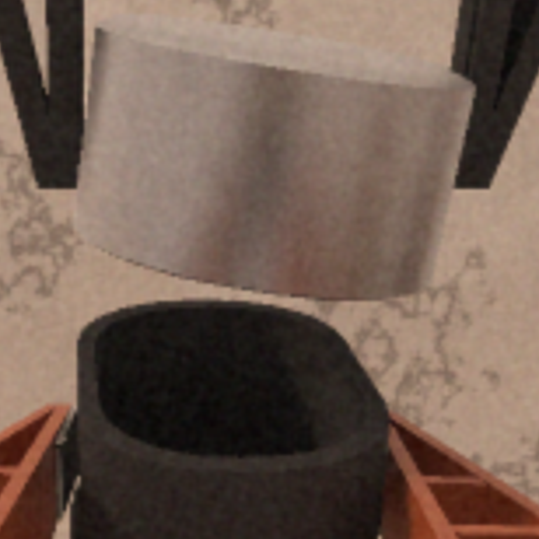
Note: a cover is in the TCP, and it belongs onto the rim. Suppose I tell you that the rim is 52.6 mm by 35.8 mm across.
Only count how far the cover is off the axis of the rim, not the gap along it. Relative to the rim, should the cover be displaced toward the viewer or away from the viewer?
Toward the viewer
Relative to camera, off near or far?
Far
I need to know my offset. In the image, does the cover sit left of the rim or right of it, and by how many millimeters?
Right of it, 2.9 mm
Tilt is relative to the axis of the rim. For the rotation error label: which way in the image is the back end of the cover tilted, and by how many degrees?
Right, 7°
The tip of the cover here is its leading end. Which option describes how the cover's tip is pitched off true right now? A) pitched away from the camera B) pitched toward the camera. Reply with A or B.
B
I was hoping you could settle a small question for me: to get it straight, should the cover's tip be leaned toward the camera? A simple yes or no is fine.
No
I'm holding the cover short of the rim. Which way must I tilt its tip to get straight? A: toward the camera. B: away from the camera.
B
